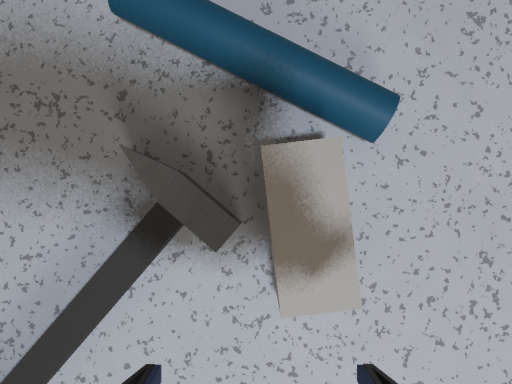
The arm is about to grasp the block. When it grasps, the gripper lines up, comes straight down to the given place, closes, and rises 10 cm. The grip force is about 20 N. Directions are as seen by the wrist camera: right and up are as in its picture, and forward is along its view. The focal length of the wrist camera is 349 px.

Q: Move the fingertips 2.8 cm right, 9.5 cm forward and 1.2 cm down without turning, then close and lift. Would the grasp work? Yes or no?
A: No

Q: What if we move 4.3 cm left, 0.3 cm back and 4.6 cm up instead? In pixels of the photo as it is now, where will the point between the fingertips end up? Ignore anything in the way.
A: (119, 227)

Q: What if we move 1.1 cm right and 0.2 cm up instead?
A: (294, 365)
